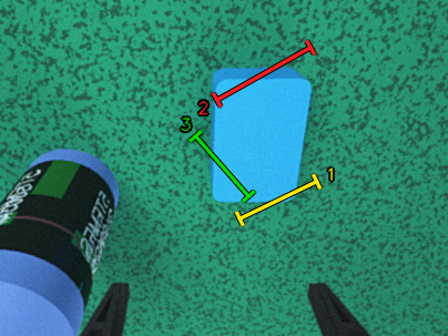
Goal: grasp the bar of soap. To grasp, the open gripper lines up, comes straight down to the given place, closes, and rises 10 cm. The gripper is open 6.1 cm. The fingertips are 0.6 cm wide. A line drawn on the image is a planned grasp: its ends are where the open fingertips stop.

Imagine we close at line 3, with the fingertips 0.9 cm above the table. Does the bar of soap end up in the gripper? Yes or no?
No
